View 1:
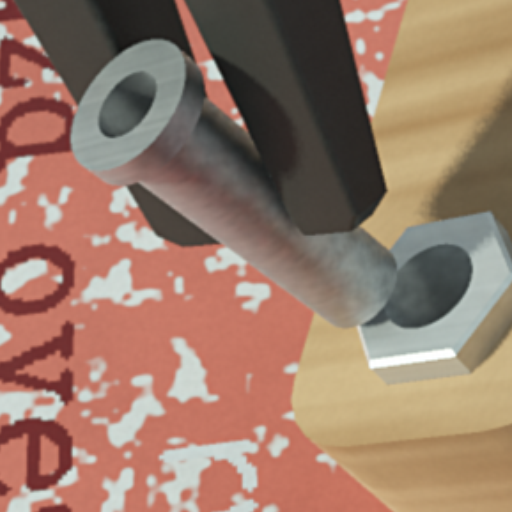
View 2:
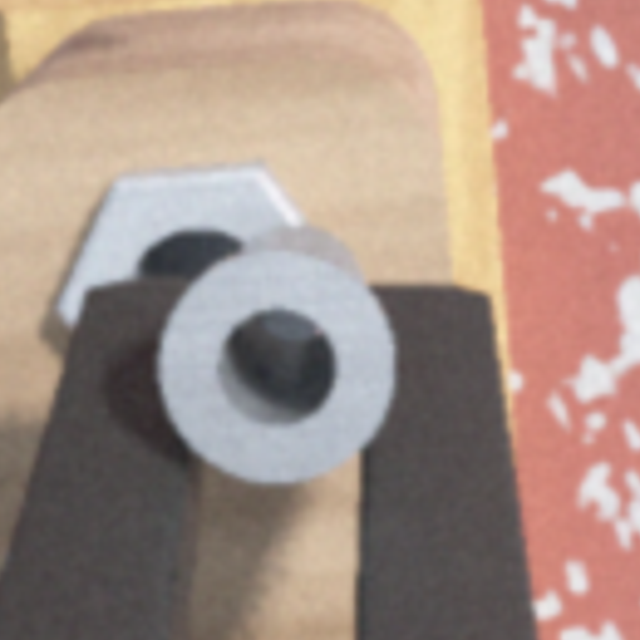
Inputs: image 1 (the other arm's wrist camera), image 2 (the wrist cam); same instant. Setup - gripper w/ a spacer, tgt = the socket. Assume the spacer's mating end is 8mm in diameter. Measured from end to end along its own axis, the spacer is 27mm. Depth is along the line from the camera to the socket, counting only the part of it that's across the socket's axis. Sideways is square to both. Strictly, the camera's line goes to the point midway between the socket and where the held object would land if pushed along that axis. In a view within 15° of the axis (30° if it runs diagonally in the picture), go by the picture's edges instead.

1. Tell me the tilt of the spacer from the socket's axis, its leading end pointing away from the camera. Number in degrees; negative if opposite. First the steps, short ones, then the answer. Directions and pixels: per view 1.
Leading end at (358, 286)
20 mm back along its center line: (196, 158)
If it were straight, that would be at (208, 131)
The difference has a component of 9.3 px toward the camera
At about 7.27 px/mm, that's 9.3 / 7.27 = 1.3 mm
Its back end leans asin(1.3 / 20) = 4° that way, so its leading end points away from the camera
Answer: 4
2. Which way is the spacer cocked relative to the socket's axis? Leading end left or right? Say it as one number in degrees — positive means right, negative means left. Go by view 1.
6
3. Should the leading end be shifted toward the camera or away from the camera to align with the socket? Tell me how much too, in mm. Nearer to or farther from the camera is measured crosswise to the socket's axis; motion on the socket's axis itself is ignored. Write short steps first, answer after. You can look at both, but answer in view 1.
View 1: leading end at (358, 286), socket at (428, 285)
View 2: leading end at (296, 292), socket at (200, 300)
Let g be the gap along the axis, d the offset away from view 1's camera, and s the offset to the right in view 1
s ≈ -4.3 mm
In view 1 it looks 3.9 mm out along the axis: 0.77 g + 0.64 d + 0.01 s = 3.9
In view 2 it looks 5.0 mm across the axis (right is positive): 0.94 d - 0.34 s = 5.0
Solving: g = 2.0 mm, d = 3.8 mm
Answer: 3.8 mm toward
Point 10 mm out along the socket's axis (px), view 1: (361, 212)
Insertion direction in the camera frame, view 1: [0.45, 0.47, 0.76]
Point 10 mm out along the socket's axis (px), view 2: (184, 346)
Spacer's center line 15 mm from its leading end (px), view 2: (286, 330)
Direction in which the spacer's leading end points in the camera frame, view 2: [-0.01, -0.11, 0.99]
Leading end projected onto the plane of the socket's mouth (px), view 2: (297, 284)
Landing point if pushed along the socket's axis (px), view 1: (371, 299)
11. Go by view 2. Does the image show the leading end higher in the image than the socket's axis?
Yes
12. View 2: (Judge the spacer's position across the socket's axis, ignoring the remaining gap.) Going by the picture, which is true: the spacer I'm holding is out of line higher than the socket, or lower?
higher
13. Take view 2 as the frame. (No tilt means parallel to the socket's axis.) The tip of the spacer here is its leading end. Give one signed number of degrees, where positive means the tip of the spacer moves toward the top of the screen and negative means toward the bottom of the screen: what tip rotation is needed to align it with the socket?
7
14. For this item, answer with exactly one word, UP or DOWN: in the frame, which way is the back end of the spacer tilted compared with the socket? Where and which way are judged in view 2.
UP
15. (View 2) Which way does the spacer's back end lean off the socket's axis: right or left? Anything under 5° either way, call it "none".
none
